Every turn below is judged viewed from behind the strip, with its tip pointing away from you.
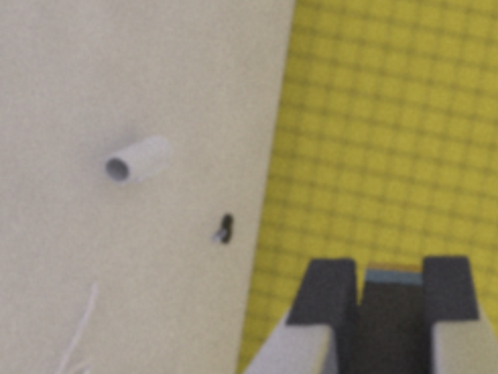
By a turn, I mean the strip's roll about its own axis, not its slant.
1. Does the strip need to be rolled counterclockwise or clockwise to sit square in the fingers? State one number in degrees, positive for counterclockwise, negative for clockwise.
6
